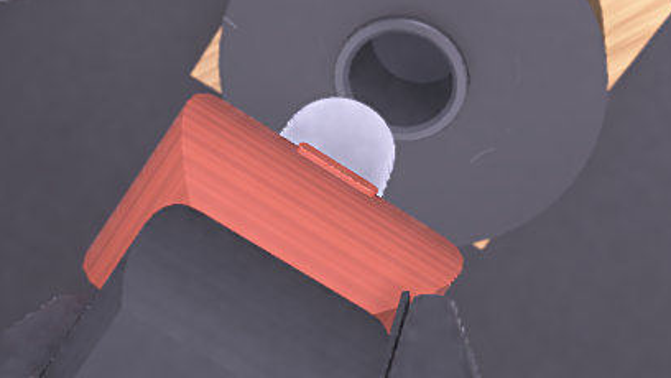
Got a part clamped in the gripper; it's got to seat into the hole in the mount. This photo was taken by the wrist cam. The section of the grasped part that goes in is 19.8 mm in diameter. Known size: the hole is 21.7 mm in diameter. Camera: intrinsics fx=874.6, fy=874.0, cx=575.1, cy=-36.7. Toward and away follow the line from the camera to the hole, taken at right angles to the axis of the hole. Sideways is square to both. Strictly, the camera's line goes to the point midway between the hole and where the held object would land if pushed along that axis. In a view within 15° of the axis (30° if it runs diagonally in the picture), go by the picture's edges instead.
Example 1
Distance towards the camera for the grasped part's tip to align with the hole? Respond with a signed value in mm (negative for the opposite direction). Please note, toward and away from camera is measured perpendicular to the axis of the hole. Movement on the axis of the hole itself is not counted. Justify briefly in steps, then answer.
Leading end at (339, 149), hole at (400, 82)
Gap along the axis ≈ 27.6 mm
Pushed straight in, it lands at (373, 82)
Its miss has a component of 11.3 px farther from the camera
Scale that way ≈ 4.39 px/mm
Offset = 11.3 / 4.39 = 2.6 mm
So: 2.6

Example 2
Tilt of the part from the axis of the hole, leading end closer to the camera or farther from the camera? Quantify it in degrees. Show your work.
Leading end at (339, 149)
50 mm back along its center line: (248, 311)
If it were straight, that would be at (233, 355)
The difference has a component of 43.8 px closer to the camera
At about 6.77 px/mm, that's 43.8 / 6.77 = 6.5 mm
Its tail end leans asin(6.5 / 50) = 7° that way, so its leading end points farther from the camera
So: 7 degrees farther
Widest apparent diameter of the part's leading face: 108 px
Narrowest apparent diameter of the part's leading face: 100 px
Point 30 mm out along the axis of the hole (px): (367, 156)
